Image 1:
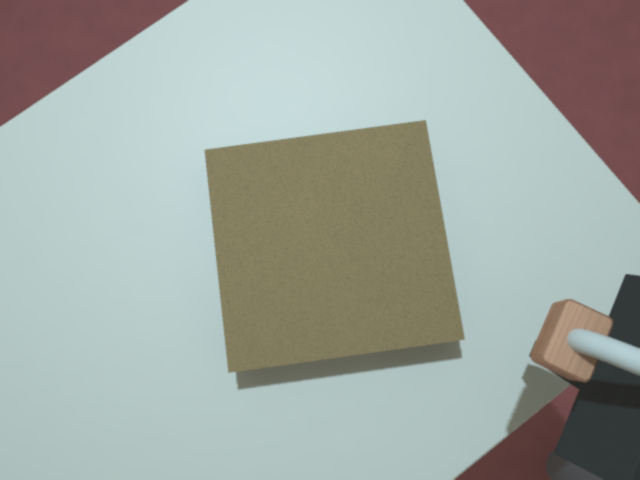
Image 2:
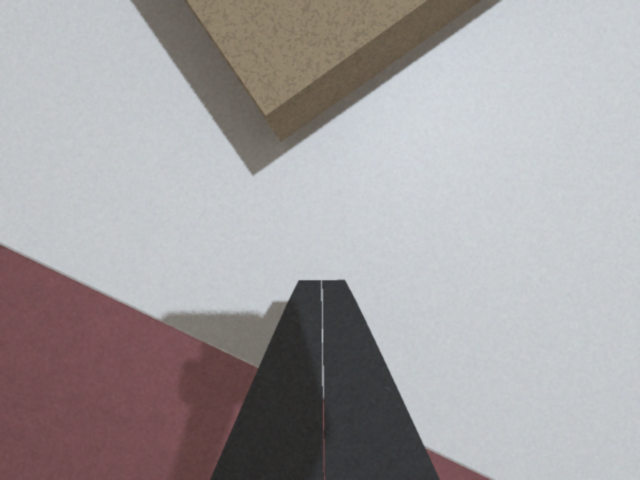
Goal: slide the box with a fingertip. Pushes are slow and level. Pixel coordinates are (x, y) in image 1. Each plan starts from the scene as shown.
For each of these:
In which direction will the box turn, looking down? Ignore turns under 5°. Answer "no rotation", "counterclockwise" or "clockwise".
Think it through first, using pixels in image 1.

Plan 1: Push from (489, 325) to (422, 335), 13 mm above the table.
Center of mass: (330, 245)
Looking along the push, its line passes 90 mm left of the center of mass.
Pushing on the left turns it clockwise.
Answer: clockwise

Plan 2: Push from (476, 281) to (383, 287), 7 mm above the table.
Center of mass: (330, 245)
Looking along the push, its line passes 40 mm left of the center of mass.
Pushing on the left turns it clockwise.
Answer: clockwise
